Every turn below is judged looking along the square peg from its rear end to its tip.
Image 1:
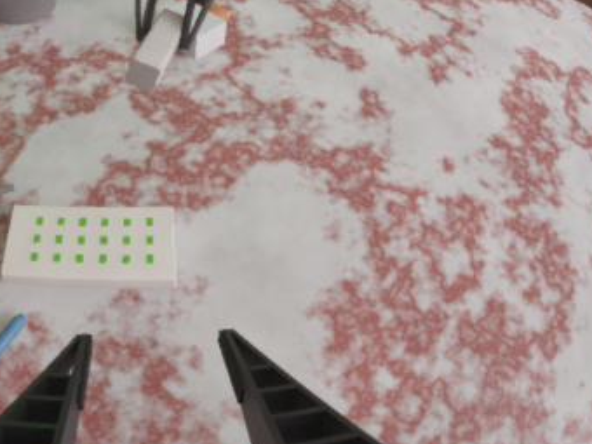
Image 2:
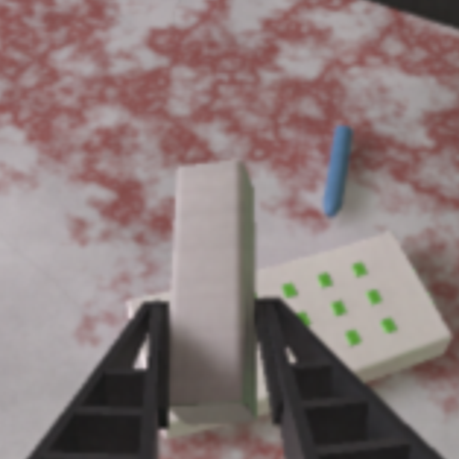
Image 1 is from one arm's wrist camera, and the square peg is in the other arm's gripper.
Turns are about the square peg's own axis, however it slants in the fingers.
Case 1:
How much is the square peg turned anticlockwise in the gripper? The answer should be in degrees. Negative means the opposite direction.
14
